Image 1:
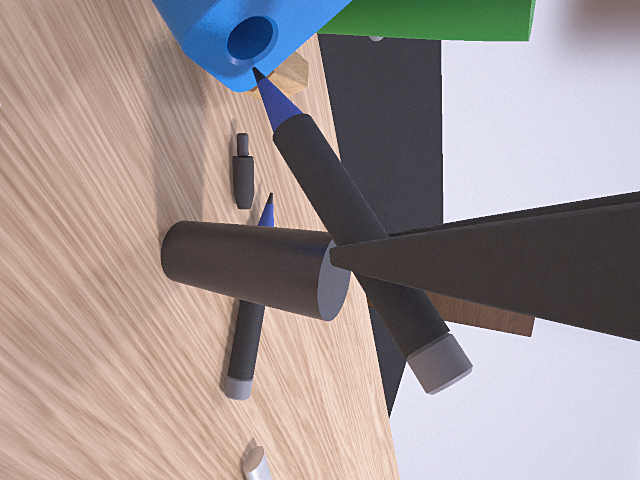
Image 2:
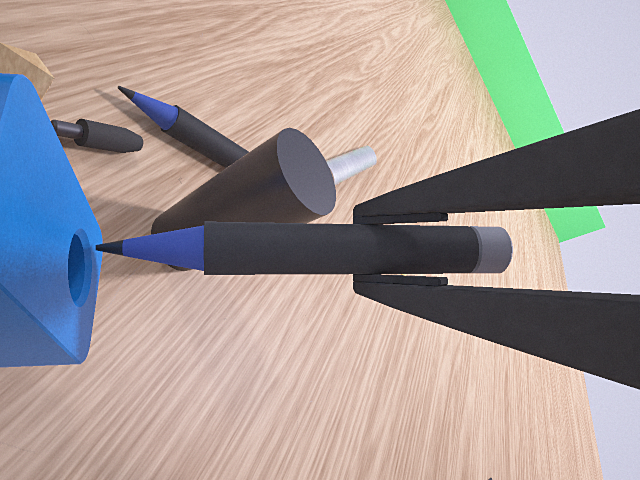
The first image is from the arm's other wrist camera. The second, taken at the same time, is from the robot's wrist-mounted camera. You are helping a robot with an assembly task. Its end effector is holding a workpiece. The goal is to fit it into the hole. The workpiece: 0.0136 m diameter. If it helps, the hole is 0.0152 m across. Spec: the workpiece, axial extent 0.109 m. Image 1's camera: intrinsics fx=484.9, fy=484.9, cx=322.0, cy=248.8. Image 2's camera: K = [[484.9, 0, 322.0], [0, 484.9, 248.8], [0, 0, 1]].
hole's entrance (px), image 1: (252, 41)
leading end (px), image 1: (254, 68)
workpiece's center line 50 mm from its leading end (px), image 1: (333, 194)
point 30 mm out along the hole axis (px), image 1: (302, 115)
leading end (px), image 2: (96, 247)
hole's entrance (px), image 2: (80, 267)
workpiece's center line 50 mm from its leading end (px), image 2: (299, 248)
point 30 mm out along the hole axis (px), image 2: (217, 266)
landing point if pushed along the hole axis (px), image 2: (91, 247)
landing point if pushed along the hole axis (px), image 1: (252, 66)
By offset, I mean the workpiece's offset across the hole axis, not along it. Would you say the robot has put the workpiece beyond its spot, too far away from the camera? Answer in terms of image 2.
Yes
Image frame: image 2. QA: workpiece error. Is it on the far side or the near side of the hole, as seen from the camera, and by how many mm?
Far side, 8.3 mm
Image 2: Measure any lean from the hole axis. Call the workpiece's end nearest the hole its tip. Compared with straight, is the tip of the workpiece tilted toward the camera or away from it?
The tip is tilted 2° toward the camera.
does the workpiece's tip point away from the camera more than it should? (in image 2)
no
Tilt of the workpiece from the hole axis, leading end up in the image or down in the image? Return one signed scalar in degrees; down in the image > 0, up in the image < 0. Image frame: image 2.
0
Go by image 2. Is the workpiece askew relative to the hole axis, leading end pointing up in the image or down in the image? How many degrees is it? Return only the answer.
0°
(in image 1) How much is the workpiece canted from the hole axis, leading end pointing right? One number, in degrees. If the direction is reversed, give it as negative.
1
